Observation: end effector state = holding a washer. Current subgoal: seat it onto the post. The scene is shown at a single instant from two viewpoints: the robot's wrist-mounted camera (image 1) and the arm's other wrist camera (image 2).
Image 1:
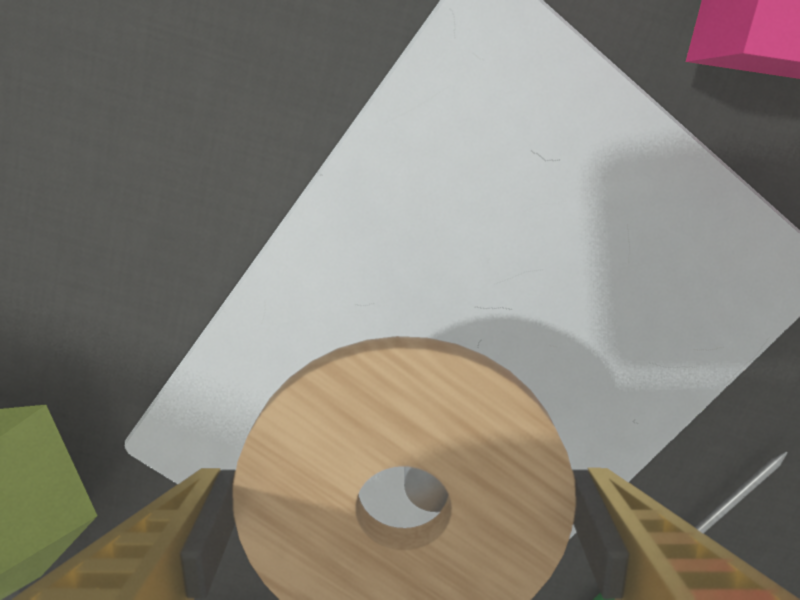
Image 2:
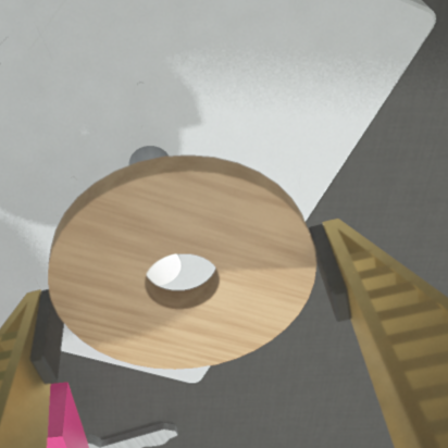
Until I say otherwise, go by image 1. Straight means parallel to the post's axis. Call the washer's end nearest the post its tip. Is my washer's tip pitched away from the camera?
Yes.
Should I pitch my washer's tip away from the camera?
No.
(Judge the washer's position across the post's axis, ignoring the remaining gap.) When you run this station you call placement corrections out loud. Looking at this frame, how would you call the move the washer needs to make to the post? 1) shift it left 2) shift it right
2
